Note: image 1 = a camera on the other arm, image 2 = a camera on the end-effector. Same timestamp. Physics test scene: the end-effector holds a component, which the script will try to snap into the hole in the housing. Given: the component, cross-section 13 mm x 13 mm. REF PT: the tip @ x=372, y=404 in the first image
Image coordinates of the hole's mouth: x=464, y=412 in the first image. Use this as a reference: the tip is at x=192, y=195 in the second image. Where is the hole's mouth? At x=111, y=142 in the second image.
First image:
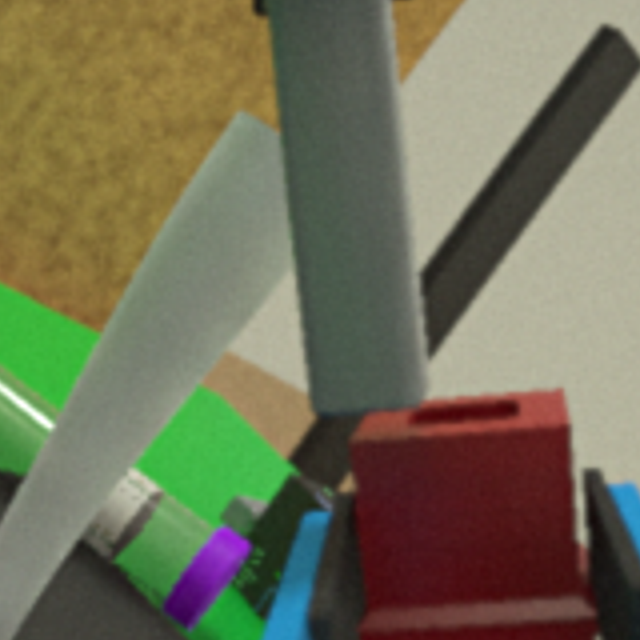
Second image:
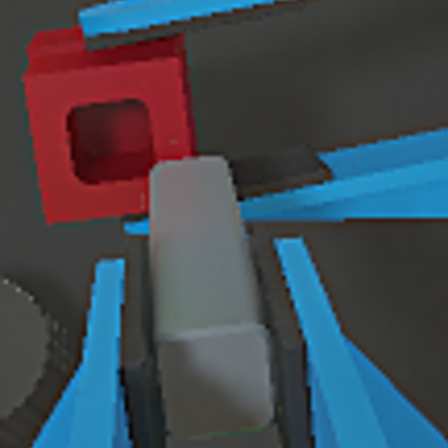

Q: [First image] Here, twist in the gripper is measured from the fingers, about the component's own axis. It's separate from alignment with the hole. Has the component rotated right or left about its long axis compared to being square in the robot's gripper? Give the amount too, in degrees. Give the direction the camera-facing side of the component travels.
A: 0°
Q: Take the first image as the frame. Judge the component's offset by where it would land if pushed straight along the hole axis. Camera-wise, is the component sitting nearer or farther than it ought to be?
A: nearer
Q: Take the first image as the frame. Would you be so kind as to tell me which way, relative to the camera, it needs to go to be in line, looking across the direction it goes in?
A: Away from the camera
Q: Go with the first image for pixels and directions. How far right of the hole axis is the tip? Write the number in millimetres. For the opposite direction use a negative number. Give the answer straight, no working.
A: -11.0
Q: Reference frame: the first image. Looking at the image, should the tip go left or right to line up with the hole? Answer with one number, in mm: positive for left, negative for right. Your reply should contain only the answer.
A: -11.0
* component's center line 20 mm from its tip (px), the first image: x=354, y=232
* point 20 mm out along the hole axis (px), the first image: x=449, y=254
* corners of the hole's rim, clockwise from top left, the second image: x=63, y=106, x=147, y=96, x=157, y=176, x=75, y=186
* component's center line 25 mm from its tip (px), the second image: x=198, y=242
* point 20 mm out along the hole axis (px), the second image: x=107, y=172
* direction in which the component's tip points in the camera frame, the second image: [0.01, -0.31, 0.95]
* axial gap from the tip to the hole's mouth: 4.0 mm
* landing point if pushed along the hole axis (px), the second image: x=191, y=188
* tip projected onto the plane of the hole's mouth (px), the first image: x=376, y=438
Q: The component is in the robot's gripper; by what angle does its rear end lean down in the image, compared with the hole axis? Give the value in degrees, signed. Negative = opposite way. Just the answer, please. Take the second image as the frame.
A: 0
